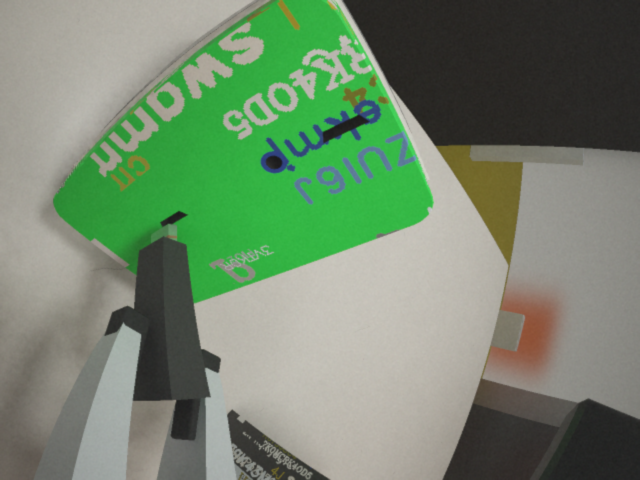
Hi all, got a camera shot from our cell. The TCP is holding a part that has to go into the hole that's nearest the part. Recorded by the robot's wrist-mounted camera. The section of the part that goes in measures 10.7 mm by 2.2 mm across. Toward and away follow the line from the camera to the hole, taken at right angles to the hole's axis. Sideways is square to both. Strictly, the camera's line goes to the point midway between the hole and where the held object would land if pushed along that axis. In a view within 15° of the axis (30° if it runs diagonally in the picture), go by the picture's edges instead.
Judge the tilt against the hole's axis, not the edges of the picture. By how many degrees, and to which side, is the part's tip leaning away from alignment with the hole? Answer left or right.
18 degrees, left
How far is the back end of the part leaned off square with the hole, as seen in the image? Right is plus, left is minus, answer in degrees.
18°
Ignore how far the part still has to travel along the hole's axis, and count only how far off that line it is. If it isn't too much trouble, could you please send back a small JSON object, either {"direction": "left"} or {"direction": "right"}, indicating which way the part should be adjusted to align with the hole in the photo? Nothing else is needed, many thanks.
{"direction": "right"}
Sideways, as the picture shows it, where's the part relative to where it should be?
Too far left
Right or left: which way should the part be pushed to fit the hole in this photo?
It should be pushed to the right.
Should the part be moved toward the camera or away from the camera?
toward the camera
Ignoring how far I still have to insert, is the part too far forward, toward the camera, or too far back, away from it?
It's too far back.
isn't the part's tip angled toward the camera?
yes
